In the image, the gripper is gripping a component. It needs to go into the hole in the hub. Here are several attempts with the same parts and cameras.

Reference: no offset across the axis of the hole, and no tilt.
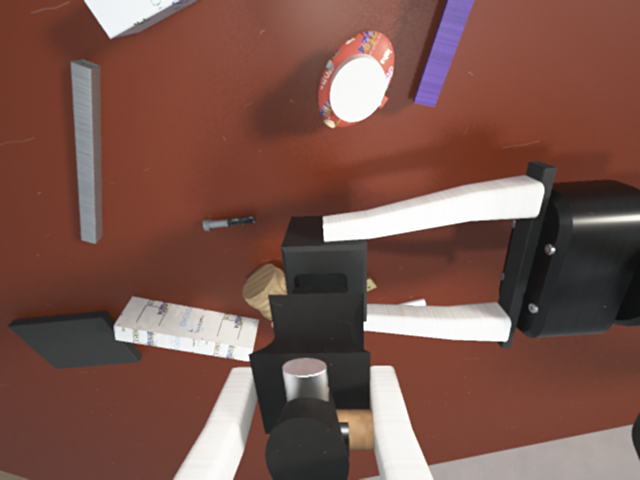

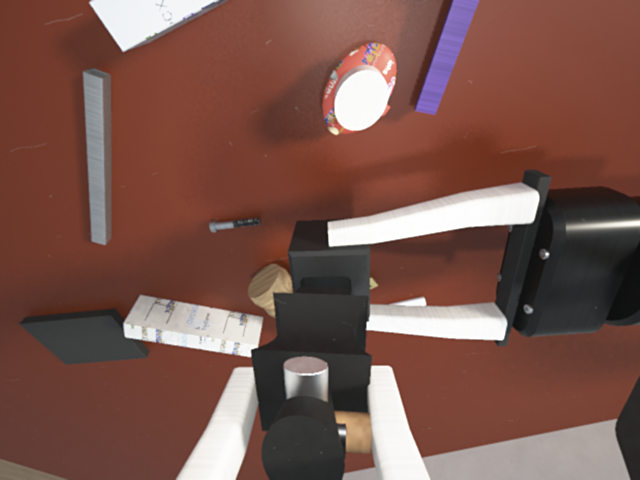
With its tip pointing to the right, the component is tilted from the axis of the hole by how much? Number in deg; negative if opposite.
+2.6
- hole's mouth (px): (326, 297)

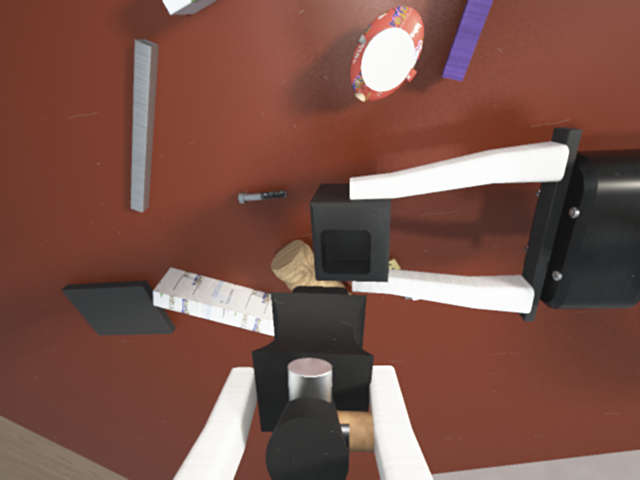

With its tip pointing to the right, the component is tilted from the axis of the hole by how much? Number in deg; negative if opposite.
-5.7
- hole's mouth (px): (345, 252)

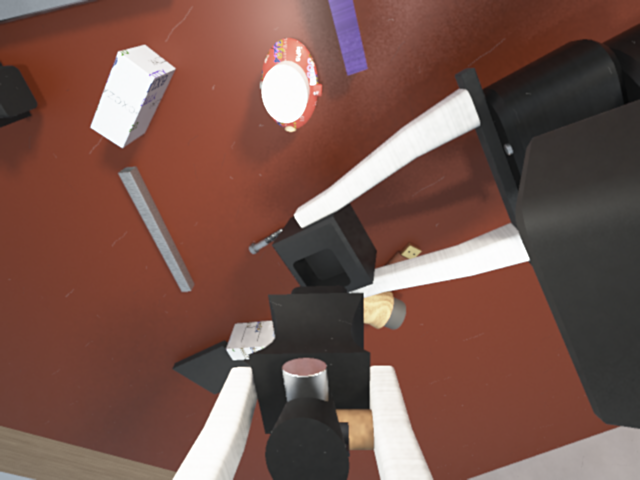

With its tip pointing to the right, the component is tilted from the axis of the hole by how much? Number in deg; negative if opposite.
-7.8
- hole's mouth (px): (321, 273)

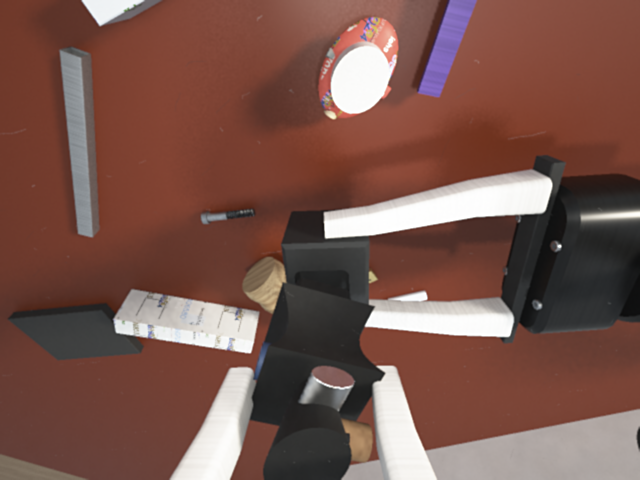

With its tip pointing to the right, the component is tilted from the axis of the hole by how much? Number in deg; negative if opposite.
-0.8
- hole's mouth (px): (322, 292)

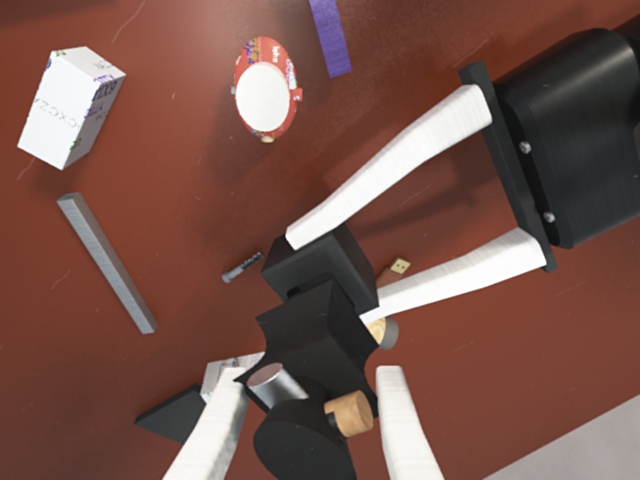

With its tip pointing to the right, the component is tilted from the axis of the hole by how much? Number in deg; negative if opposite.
-0.3
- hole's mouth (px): (320, 300)

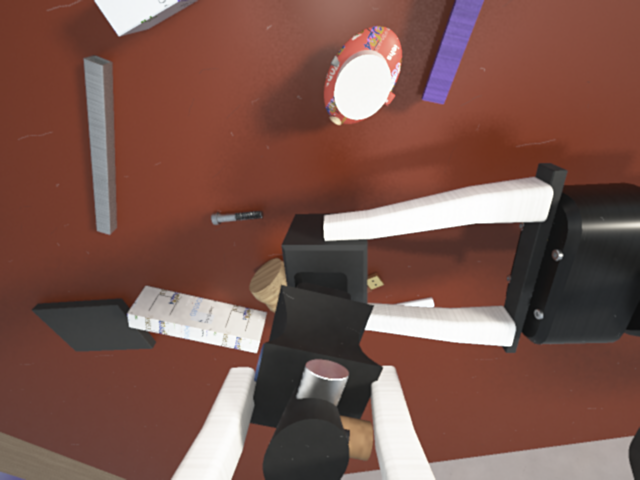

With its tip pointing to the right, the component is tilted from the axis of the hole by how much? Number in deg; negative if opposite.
-3.1
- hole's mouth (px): (321, 294)

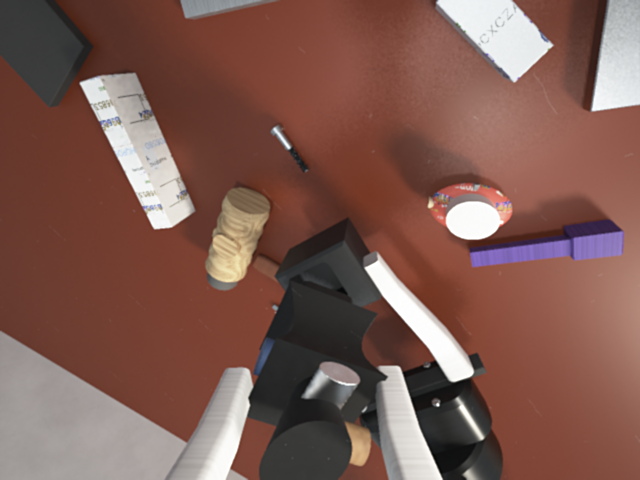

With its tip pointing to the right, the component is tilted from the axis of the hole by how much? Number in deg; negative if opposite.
-5.6
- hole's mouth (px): (318, 288)
